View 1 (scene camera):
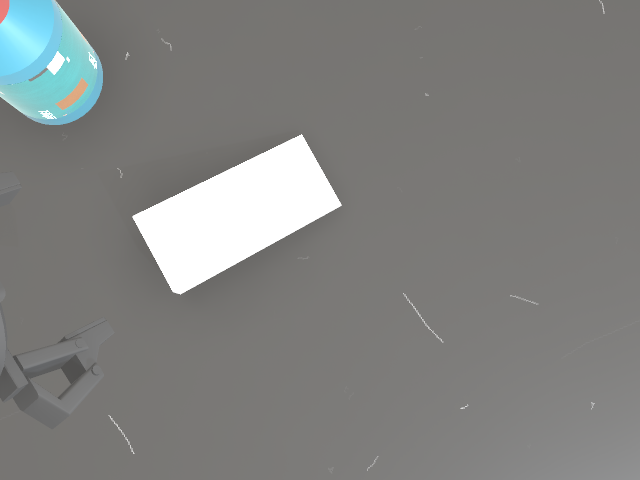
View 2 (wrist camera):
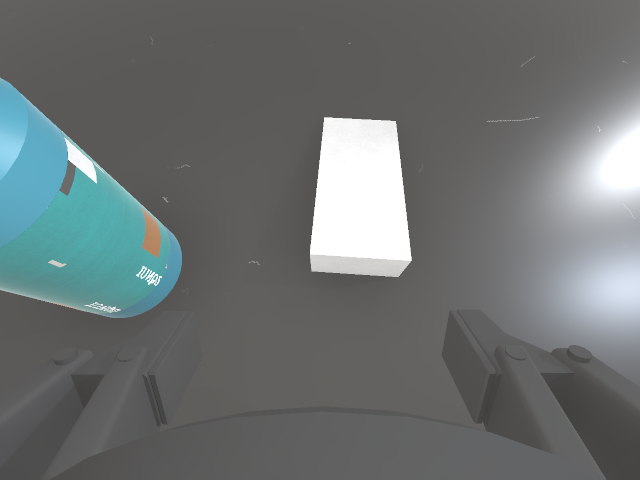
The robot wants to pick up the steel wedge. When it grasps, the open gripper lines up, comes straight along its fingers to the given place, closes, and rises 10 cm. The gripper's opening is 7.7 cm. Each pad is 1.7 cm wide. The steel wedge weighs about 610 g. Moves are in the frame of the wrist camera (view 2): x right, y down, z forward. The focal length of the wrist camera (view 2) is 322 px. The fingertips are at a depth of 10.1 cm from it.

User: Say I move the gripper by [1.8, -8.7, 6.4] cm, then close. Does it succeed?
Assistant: No

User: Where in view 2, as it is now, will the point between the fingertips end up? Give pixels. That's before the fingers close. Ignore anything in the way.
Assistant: [355, 127]

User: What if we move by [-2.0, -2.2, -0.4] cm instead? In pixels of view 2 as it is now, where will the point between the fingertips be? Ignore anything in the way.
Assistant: [255, 264]

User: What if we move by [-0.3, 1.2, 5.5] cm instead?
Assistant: [314, 324]

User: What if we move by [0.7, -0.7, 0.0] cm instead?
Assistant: [343, 312]

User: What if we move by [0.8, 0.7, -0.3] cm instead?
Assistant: [347, 361]

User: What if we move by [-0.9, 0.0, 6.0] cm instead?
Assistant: [302, 298]

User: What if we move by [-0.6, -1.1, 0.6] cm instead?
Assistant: [303, 295]
